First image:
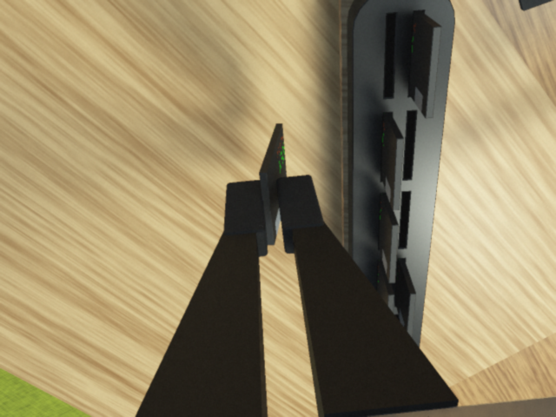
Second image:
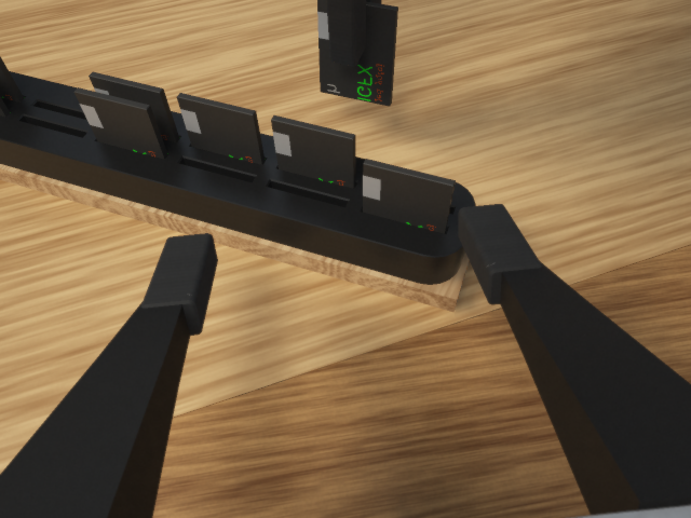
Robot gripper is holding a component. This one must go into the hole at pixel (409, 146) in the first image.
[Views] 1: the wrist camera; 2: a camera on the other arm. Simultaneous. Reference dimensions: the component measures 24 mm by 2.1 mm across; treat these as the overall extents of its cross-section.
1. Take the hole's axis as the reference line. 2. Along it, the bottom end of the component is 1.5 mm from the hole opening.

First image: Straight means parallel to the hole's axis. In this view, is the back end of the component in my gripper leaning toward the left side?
Yes
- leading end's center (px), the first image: [282, 156]
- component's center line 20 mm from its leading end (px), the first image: [273, 188]
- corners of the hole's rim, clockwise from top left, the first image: [408, 111], [416, 111], [410, 179], [403, 179]
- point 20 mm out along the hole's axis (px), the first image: [424, 175]
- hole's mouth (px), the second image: [307, 192]
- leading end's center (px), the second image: [355, 97]
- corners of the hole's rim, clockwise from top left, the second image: [270, 179], [348, 200], [345, 206], [267, 185]
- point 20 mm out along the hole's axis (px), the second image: [302, 143]
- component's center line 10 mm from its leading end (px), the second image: [356, 70]
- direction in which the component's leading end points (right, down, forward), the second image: [0.00, 0.67, 0.74]
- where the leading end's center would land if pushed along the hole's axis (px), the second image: [355, 101]
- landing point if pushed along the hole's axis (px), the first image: [282, 154]
